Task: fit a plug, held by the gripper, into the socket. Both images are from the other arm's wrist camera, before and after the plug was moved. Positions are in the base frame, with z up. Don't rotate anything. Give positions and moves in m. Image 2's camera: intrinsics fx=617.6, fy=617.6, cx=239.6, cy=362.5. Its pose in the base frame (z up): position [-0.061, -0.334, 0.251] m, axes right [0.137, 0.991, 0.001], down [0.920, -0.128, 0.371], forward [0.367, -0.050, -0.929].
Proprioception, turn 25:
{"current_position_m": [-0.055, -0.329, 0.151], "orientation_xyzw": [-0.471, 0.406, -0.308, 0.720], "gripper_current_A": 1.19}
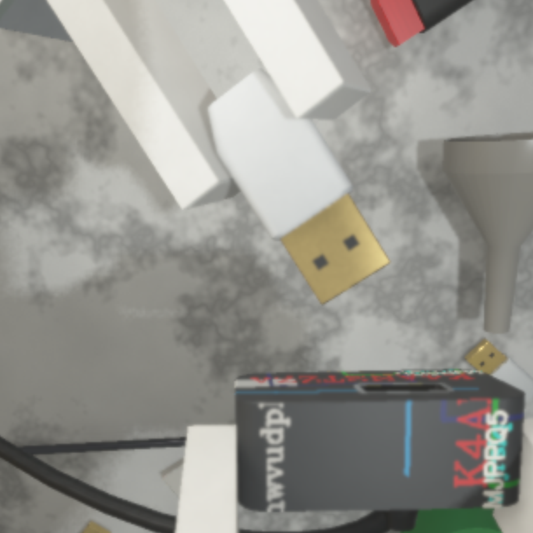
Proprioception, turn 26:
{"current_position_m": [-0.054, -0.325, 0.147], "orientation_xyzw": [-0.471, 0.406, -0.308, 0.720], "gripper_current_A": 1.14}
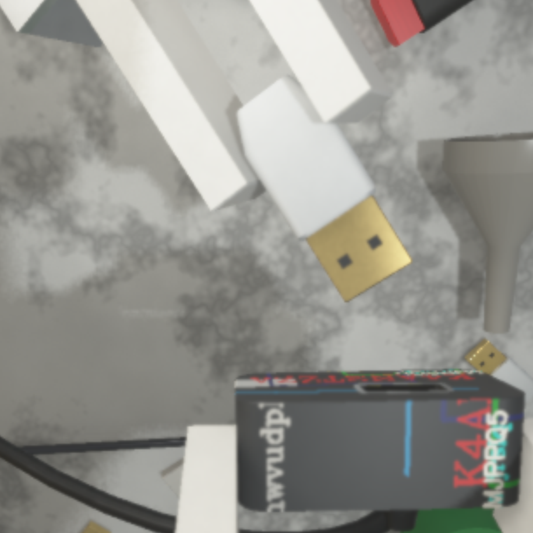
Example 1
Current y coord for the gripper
-0.325 m
